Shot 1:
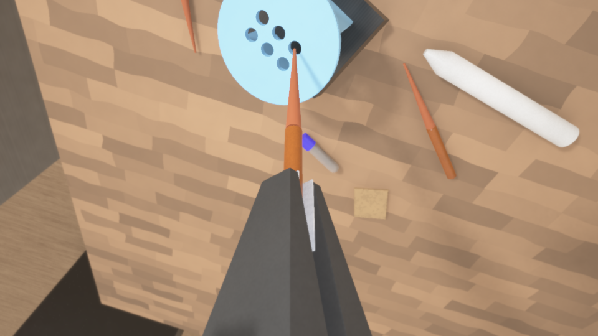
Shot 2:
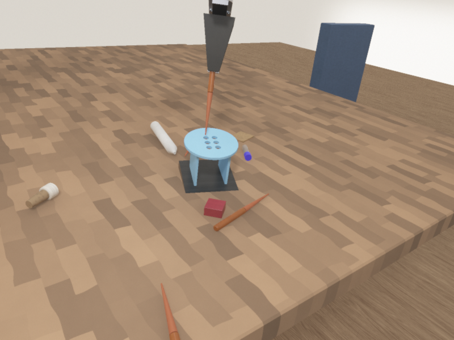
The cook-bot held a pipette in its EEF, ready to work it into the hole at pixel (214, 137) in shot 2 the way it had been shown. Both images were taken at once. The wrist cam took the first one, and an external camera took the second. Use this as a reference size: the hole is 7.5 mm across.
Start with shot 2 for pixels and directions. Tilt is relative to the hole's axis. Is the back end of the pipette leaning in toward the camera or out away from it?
away
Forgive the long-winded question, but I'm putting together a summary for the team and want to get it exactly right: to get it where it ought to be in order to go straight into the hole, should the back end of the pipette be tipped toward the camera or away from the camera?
Toward
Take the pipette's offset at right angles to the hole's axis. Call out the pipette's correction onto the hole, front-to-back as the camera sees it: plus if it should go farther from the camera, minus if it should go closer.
+2 mm
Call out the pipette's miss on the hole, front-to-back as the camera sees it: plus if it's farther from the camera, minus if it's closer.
-2 mm
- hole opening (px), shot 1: (282, 64)
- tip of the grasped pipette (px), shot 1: (294, 49)
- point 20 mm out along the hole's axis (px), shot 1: (268, 74)
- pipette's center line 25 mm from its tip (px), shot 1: (294, 83)
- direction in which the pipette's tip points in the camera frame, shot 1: [0.00, -0.83, 0.56]
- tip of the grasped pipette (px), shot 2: (205, 134)
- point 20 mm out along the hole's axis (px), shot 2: (216, 124)
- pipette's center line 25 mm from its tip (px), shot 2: (207, 115)
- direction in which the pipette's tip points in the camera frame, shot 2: [-0.12, 0.99, 0.12]
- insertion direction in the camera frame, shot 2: [-0.12, 0.79, 0.60]
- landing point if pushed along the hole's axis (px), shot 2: (205, 137)
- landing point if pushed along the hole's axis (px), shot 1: (296, 47)
